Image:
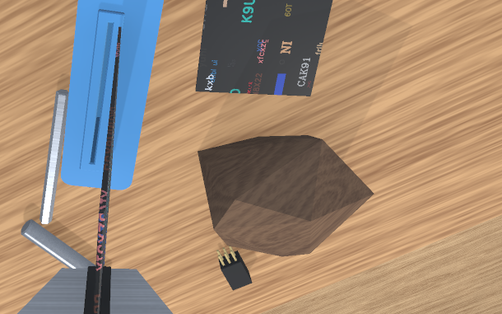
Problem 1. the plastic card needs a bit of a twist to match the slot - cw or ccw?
cw
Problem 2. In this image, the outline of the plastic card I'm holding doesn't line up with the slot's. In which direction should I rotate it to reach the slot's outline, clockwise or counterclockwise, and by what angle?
Clockwise, 4°.
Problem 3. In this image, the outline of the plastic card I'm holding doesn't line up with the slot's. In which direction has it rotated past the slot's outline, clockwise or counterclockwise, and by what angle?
Counterclockwise, 4°.
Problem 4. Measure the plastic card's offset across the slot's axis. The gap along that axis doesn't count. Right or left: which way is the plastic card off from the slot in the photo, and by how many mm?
Right, 5.2 mm
